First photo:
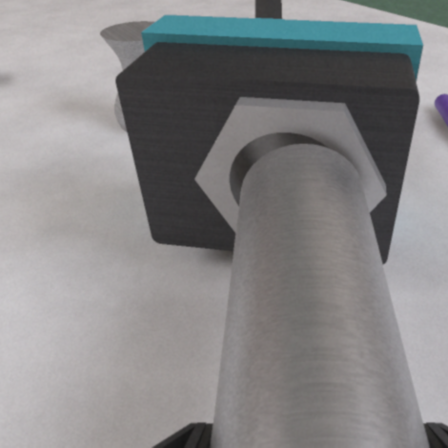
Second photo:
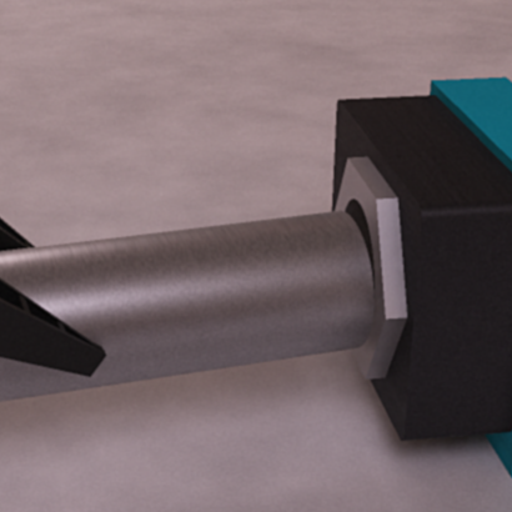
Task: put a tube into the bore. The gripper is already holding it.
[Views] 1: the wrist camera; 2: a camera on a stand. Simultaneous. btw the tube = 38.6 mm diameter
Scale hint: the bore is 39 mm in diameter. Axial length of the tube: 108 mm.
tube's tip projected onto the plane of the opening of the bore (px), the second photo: (360, 278)
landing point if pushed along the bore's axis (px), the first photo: (303, 190)
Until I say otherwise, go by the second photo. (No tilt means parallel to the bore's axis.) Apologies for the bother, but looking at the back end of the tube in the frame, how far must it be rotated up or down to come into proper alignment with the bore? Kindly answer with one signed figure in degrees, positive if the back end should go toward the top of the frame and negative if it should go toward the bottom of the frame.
+3.8°
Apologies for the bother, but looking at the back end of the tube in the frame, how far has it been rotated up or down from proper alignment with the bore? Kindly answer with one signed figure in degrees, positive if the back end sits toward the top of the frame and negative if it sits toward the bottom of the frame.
-3.8°
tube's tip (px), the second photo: (346, 279)
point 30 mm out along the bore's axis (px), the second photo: (251, 274)
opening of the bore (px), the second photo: (356, 268)
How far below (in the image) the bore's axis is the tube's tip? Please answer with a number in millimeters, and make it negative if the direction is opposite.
3.0
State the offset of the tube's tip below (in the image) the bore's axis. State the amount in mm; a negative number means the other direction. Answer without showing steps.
3.0
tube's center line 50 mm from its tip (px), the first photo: (309, 325)
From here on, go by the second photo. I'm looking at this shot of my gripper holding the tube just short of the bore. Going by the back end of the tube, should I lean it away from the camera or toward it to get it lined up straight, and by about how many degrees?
Away from the camera, 7.4°
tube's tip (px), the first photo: (301, 197)
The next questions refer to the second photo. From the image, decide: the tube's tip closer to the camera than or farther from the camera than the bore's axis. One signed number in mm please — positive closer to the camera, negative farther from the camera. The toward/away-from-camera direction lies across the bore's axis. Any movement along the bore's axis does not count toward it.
3.9
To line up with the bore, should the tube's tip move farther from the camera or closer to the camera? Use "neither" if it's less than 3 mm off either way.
farther
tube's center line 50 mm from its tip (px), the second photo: (172, 303)
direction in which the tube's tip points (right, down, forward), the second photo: [0.96, -0.13, 0.25]
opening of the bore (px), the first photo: (288, 186)
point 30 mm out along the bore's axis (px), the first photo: (273, 248)
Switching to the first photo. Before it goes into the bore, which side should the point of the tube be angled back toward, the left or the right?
It should be angled back toward the right.
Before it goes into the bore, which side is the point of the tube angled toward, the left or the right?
It's angled toward the left.
